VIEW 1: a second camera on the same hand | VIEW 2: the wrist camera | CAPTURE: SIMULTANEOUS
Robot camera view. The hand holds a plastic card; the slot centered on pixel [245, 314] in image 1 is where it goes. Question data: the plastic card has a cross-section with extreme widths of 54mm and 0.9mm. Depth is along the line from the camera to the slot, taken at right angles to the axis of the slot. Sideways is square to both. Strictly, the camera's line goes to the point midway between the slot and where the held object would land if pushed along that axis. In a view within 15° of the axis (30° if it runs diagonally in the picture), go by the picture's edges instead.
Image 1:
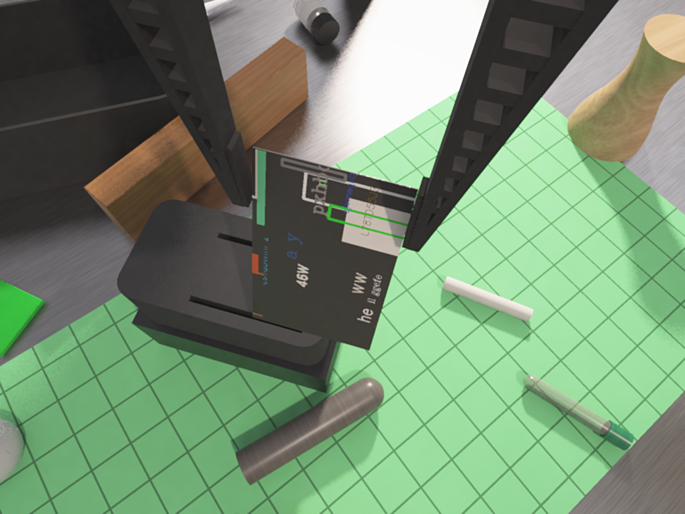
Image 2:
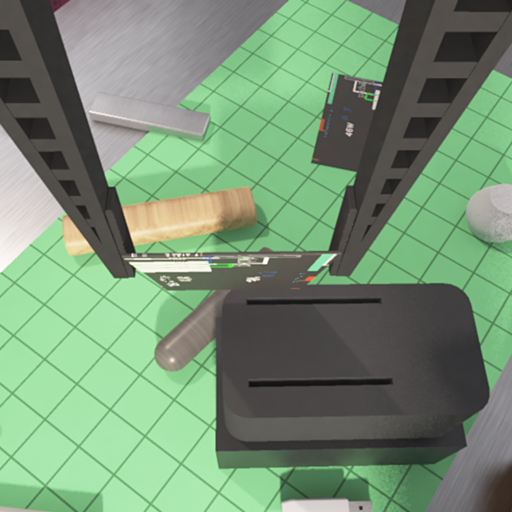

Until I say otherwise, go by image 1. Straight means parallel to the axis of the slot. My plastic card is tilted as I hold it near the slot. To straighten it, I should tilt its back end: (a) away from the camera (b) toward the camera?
b

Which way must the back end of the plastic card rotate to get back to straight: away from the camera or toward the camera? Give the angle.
Toward the camera, 17°

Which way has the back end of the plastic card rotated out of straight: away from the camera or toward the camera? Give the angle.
Away from the camera, 17°

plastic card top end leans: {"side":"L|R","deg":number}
{"side":"R","deg":14}

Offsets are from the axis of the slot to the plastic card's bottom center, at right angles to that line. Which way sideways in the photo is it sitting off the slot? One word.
right

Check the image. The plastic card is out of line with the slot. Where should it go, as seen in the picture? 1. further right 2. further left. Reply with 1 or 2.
2

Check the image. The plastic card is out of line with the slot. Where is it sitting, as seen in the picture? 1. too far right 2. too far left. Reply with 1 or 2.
1

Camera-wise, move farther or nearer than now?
Farther
